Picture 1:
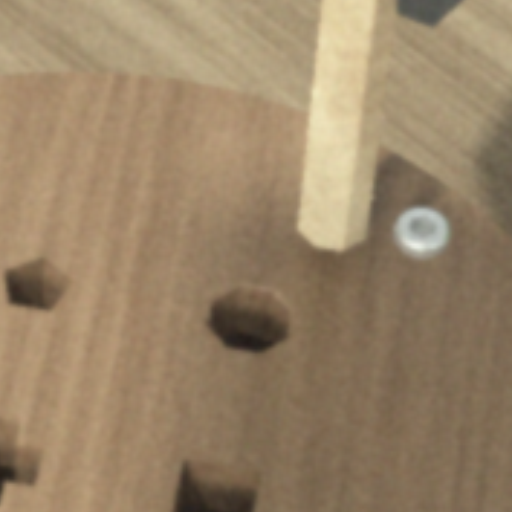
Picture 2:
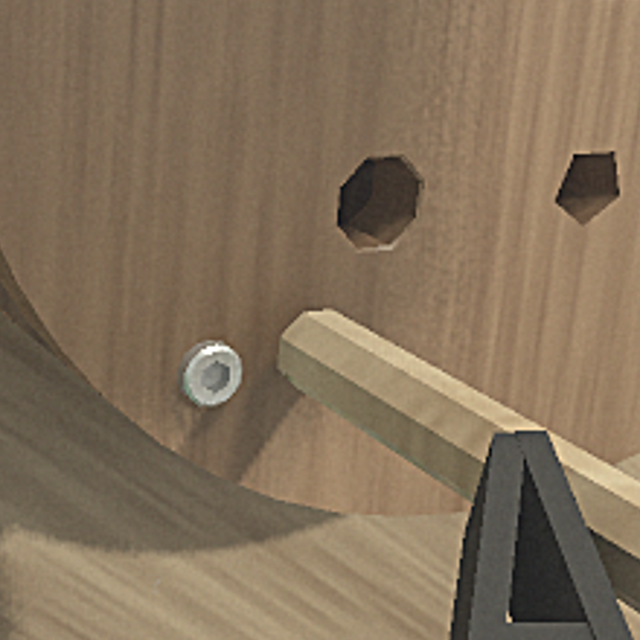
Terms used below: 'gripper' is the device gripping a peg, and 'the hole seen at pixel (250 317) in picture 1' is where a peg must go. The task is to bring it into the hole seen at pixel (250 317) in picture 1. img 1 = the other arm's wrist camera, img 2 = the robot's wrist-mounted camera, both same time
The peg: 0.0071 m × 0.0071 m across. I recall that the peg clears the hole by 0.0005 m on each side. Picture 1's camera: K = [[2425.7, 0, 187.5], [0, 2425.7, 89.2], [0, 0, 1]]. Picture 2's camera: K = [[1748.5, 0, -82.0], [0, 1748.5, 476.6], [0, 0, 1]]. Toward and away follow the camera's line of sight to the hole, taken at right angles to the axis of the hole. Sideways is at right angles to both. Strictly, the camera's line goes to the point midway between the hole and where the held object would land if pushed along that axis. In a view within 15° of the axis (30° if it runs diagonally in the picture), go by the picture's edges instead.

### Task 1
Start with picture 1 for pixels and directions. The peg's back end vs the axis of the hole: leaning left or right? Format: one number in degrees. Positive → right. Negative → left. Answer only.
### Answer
0
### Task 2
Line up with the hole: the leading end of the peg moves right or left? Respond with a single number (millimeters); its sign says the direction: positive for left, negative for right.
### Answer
+8
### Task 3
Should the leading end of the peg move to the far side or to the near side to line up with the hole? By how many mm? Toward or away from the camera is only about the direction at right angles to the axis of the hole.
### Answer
12 mm to the near side
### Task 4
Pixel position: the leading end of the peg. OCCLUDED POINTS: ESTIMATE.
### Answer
(332, 226)
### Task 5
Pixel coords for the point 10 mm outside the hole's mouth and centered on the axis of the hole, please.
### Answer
(255, 254)
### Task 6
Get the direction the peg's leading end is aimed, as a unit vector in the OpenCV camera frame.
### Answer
[-0.04, 0.70, 0.72]
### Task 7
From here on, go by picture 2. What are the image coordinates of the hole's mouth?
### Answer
(380, 203)
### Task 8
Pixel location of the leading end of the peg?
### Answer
(310, 347)
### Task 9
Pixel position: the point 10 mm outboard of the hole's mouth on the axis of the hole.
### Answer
(443, 231)
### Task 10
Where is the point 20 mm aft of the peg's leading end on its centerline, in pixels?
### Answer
(436, 423)
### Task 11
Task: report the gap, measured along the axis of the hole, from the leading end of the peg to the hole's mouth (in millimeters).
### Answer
2
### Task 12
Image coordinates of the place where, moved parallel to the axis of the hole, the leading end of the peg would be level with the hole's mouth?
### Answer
(300, 340)
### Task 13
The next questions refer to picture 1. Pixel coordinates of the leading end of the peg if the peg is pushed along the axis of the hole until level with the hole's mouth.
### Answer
(331, 238)
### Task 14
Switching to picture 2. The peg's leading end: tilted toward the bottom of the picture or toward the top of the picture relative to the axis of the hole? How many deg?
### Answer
0 degrees
